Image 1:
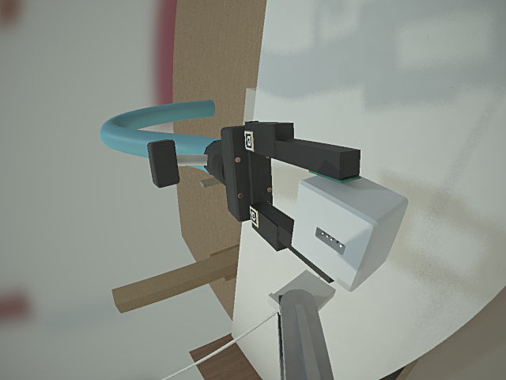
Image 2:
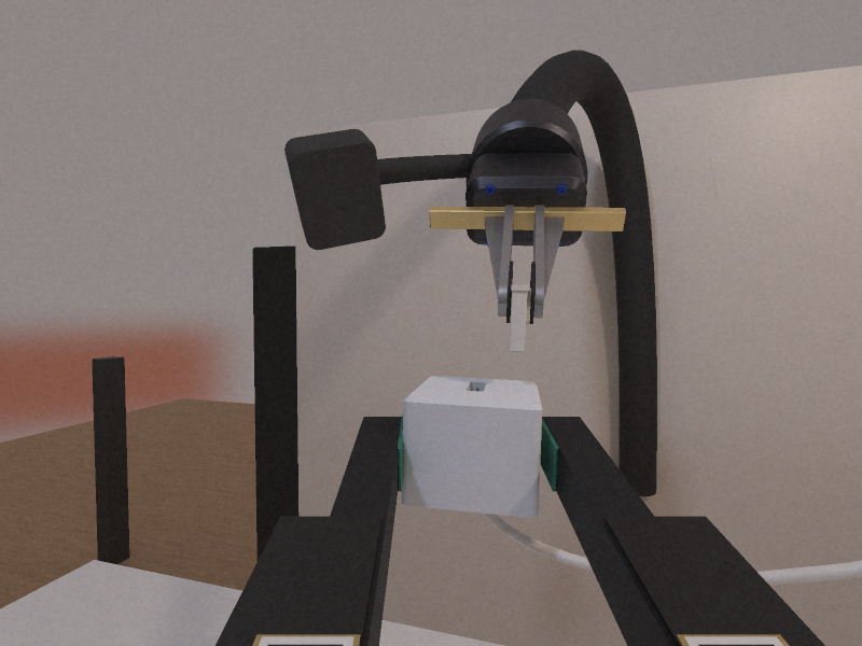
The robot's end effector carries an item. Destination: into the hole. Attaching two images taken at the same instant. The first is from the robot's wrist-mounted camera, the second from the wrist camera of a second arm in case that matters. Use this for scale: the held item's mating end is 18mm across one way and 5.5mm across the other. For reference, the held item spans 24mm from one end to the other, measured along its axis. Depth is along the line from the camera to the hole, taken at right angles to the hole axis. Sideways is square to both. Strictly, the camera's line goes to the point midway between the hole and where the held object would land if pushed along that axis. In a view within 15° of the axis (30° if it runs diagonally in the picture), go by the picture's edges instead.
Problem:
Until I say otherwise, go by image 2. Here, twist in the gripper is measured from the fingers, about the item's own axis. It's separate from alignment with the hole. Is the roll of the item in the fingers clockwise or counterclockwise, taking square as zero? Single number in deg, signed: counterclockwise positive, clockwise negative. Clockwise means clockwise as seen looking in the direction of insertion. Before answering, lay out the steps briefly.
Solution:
Across its leading end, its midline runs from [509, 351] to [524, 352]
Square in the fingers, that would run from [509, 351] to [524, 352]
So it's rolled about 0°
Answer: 0

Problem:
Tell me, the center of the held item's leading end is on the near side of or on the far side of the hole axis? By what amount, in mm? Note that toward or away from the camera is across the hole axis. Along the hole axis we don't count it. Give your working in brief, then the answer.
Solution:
Image 2: leading end at [516, 352], hole at [476, 386]
Image 1: leading end at [319, 282], hole at [329, 240]
Let g be the gap along the axis, d the offset away from image 2's camera, and s the offset to the right in image 2
s ≈ 14.1 mm
In image 2 it looks 13.3 mm out along the axis: 0.99 g + 0.17 d - 0.01 s = 13.3
In image 1 it looks 15.0 mm across the axis (down is positive): 0.8 d + 0.6 s = 15.0
Solving: g = 12.2 mm, d = 8.2 mm
Answer: 8.2 mm to the far side

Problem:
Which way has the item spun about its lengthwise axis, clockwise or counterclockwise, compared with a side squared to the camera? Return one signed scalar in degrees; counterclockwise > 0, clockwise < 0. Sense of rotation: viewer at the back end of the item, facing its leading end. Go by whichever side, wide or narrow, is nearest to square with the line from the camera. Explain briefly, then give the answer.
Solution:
Across its leading end, its midline runs from [509, 351] to [524, 352]
Square to the camera, that would run from [509, 351] to [524, 352]
So it's rolled about 0°
Answer: 0

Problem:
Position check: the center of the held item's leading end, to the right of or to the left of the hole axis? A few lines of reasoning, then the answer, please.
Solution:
Leading end at [516, 352], hole at [476, 386]
Gap along the axis ≈ 12.2 mm
Pushed straight in, it lands at [515, 384]
Its miss has a component of 38.7 px right
Scale that way ≈ 2.75 px/mm
Offset = 38.7 / 2.75 = 14.1 mm
Answer: right

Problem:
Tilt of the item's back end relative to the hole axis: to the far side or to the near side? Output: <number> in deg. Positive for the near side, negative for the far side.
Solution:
-6

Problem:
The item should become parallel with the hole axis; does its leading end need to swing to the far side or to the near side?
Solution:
far side
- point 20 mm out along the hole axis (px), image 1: [299, 258]
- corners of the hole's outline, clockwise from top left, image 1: [316, 226], [345, 246], [342, 255], [314, 236]
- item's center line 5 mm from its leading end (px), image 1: [313, 288]
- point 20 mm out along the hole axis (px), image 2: [478, 331]
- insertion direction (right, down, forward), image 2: [-0.03, 1.00, 0.05]
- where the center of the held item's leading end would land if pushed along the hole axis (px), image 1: [336, 271]
